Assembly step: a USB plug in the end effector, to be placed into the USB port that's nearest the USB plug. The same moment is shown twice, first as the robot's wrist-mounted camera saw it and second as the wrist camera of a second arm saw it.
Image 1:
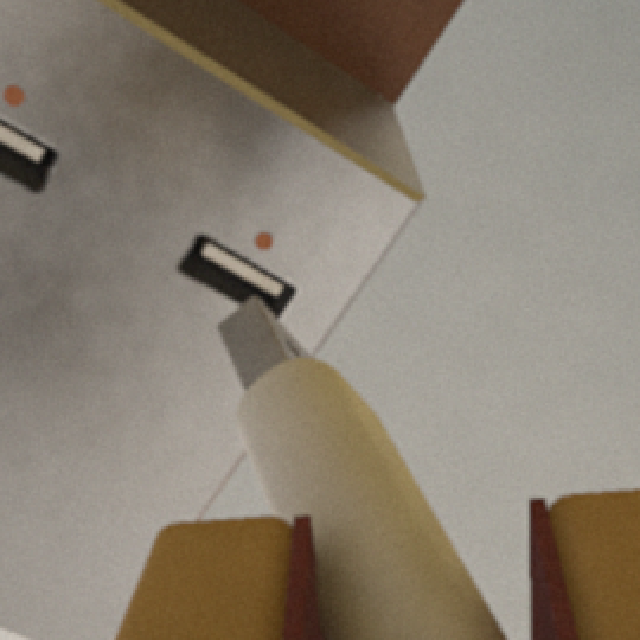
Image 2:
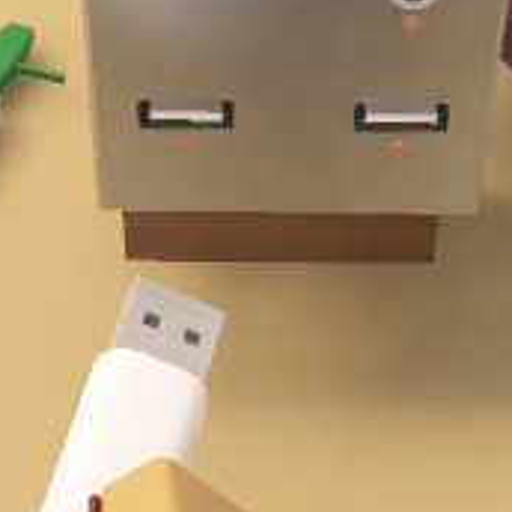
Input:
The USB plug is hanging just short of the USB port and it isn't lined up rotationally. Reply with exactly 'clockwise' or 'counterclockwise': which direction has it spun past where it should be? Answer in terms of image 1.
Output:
clockwise

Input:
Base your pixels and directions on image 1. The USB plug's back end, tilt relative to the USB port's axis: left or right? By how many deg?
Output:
right, 12.8°

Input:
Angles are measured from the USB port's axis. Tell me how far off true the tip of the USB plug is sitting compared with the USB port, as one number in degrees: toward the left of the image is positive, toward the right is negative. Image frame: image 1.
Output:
12.8°

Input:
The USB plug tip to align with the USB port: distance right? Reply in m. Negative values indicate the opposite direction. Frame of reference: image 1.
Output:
-0.0034

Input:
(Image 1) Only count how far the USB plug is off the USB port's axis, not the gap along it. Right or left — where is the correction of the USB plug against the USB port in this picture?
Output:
Left

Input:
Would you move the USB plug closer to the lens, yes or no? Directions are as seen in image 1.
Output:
No

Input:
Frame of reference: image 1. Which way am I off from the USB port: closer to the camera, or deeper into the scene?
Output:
Closer to the camera.

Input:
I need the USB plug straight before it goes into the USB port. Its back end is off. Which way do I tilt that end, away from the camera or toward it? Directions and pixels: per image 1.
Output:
Toward the camera.

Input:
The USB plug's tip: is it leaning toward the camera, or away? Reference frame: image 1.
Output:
toward

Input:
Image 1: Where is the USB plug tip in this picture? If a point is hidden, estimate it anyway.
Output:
[274, 352]

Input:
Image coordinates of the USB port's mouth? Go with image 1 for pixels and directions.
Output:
[239, 279]

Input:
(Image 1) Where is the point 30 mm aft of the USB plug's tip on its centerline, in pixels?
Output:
[378, 560]

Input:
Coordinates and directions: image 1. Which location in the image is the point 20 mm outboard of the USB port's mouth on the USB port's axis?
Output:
[238, 363]

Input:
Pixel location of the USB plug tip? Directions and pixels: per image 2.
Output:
[177, 302]

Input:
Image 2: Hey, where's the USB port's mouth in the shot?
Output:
[185, 114]

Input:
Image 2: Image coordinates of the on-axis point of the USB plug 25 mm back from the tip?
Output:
[121, 471]

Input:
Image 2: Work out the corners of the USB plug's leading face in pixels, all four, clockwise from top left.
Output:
[138, 273], [228, 311], [215, 329], [127, 292]

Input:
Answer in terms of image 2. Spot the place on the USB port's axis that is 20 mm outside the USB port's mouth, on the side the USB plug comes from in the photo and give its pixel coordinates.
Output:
[179, 219]

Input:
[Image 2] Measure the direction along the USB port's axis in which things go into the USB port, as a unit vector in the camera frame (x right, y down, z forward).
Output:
[-0.01, -0.68, 0.73]

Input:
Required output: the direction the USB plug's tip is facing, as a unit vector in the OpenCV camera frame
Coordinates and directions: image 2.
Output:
[0.20, -0.72, 0.67]

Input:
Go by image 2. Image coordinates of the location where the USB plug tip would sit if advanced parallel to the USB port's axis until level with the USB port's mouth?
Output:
[185, 150]

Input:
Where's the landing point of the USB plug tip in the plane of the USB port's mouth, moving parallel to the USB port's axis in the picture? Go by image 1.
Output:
[268, 233]

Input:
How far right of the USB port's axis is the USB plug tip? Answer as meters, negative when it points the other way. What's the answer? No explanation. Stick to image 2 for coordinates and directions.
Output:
0.0003
